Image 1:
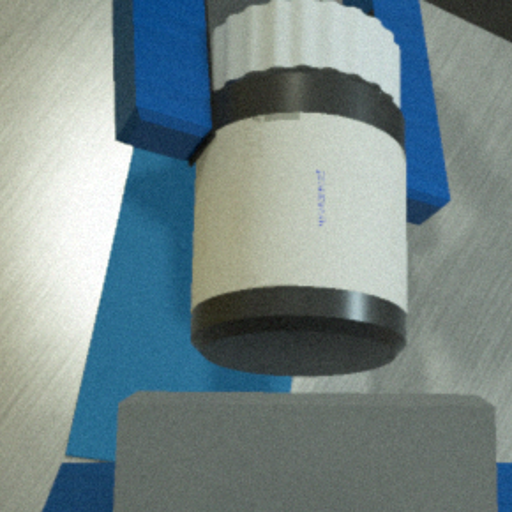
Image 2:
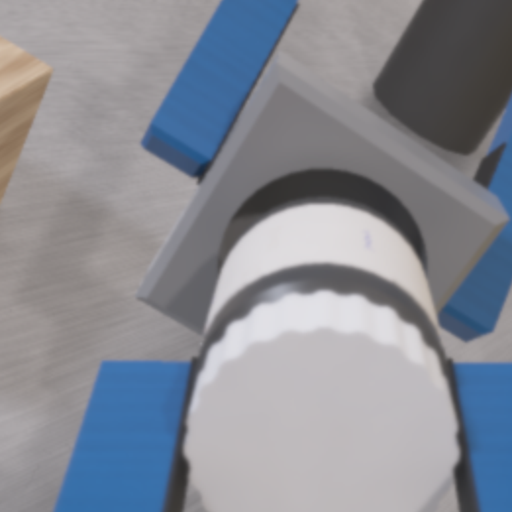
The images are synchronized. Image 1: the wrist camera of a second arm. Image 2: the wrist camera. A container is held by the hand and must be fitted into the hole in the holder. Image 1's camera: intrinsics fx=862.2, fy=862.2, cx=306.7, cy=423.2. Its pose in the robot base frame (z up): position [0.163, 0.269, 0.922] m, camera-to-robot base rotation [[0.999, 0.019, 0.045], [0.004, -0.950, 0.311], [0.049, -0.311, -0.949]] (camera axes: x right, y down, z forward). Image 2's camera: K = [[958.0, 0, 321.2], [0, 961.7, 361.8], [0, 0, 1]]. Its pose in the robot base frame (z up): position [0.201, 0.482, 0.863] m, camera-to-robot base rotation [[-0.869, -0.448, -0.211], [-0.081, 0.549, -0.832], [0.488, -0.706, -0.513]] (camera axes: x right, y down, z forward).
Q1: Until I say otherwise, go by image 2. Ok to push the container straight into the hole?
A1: Yes. It's lined up and straight, so push it straight in.
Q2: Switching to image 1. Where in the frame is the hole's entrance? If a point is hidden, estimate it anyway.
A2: (297, 421)
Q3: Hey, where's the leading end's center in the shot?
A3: (298, 356)
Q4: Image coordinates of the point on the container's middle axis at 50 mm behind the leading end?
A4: (302, 93)
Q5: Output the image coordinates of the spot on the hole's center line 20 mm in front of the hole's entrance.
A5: (299, 310)
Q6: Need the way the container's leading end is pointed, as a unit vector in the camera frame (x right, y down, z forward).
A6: [-0.01, 0.99, -0.16]
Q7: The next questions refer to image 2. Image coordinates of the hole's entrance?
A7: (322, 272)
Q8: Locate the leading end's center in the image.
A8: (322, 294)
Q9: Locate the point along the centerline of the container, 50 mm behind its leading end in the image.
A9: (321, 427)
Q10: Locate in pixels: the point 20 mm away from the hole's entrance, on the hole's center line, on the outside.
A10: (322, 311)
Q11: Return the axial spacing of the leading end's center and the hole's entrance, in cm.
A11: 1.2 cm
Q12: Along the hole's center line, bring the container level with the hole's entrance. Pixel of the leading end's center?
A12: (322, 272)
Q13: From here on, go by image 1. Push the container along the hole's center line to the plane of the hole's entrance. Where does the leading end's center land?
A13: (297, 421)
